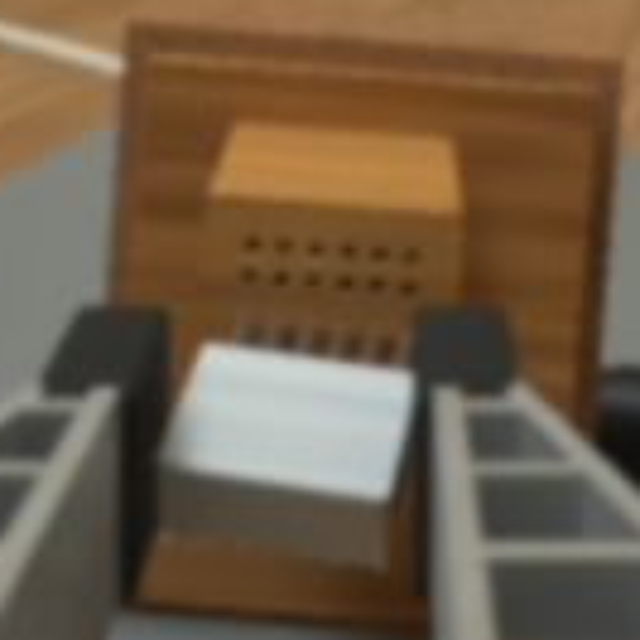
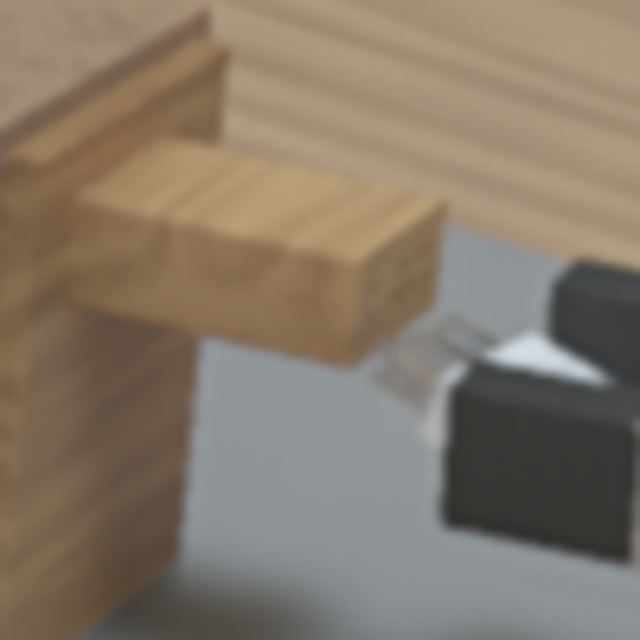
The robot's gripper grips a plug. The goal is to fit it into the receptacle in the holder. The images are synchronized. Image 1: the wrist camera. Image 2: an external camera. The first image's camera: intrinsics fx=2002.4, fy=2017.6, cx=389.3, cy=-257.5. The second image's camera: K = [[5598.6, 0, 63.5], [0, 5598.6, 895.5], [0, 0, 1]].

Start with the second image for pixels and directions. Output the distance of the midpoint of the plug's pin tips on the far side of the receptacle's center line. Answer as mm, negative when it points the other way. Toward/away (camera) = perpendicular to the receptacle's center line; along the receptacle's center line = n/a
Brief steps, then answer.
The second image: tip at (409, 343), receptacle at (399, 283)
The first image: tip at (326, 339), receptacle at (330, 268)
Let g be the gap along the axis, d the offset away from the second image's camera, and s the offset downward in the second image
s ≈ 4.9 mm
In the second image it looks 2.0 mm out along the axis: 0.95 g + 0.31 d = 2.0
In the first image it looks 0.3 mm across the axis (right is positive): 0.95 d - 0.32 s = 0.3
Solving: g = 1.5 mm, d = 2.0 mm
=> 2.0
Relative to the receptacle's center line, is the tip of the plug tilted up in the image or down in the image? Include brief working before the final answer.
Tip at (409, 343)
10 mm back along its center line: (502, 401)
If it were straight, that would be at (516, 368)
The difference has a component of 35.2 px down in the image
At about 11.58 px/mm, that's 35.2 / 11.58 = 3.0 mm
Its back end leans asin(3.0 / 10) = 17° that way, so its tip points up in the image
=> up
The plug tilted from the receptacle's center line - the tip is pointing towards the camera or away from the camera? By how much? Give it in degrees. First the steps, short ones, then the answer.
If it were straight, the plug would be seen about 72° from end-on
It's seen about 71° from end-on
Its back end leans 72 - 71 = 1° towards the camera, so its tip points away from the camera
=> 1° away
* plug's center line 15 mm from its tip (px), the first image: (287, 458)
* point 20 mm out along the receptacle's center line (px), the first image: (322, 349)
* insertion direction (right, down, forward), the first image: [0.00, -0.02, 1.00]
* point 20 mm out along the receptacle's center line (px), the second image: (615, 332)
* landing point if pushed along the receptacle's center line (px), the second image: (393, 340)
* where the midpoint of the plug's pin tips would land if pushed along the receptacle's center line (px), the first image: (327, 333)
